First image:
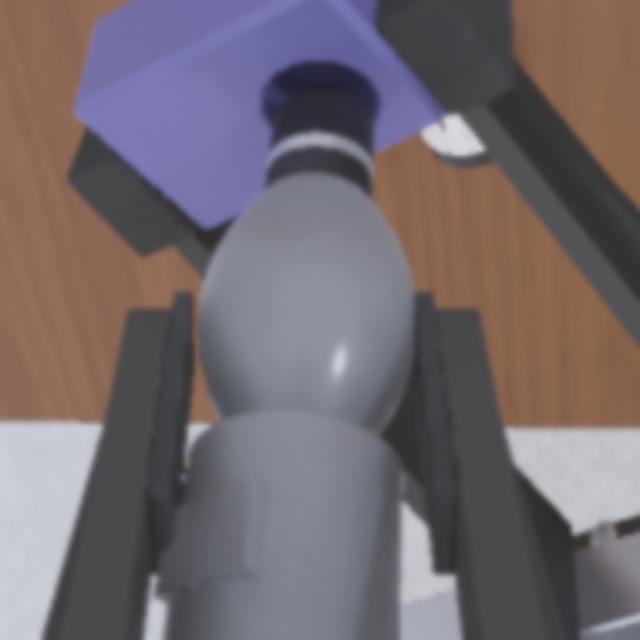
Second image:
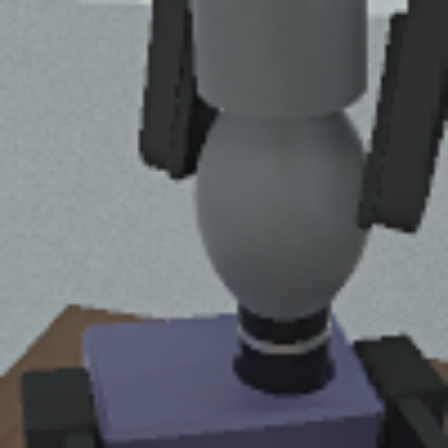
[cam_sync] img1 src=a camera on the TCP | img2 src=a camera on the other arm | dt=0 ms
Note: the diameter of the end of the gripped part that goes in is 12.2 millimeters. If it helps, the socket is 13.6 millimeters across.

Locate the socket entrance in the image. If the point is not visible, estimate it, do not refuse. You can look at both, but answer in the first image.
(320, 104)
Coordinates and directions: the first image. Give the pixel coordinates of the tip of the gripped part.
(324, 122)
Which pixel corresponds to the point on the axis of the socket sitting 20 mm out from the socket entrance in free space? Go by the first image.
(313, 243)
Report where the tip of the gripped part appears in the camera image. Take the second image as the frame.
(283, 368)
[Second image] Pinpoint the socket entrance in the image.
(284, 365)
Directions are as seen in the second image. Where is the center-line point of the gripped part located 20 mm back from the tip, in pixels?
(284, 240)
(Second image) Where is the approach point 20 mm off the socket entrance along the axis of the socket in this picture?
(294, 235)
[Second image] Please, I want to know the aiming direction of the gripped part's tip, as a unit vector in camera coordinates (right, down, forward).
[0.14, 0.88, 0.46]
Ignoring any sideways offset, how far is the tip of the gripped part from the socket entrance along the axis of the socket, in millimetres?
0.9 mm
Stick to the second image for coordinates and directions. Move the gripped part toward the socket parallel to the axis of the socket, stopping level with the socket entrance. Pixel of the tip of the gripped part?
(283, 373)
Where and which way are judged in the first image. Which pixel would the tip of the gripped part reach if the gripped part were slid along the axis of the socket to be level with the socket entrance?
(324, 116)
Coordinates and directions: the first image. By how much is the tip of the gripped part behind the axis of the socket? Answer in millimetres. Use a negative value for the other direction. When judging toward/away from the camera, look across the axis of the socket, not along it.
+1.9
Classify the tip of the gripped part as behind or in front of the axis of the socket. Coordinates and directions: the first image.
behind
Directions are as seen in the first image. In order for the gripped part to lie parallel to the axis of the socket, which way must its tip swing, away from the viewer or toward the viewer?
away
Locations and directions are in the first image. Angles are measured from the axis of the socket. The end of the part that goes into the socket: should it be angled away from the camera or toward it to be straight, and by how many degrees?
Away from the camera, 3°
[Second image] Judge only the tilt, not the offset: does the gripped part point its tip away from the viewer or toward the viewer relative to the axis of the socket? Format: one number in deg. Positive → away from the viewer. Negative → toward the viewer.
+3
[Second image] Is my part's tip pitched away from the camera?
Yes.
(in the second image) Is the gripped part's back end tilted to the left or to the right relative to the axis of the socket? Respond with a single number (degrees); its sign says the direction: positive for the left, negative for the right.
+3
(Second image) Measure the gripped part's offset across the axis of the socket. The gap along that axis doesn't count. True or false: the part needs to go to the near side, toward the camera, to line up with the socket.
False
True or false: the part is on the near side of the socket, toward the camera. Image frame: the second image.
True
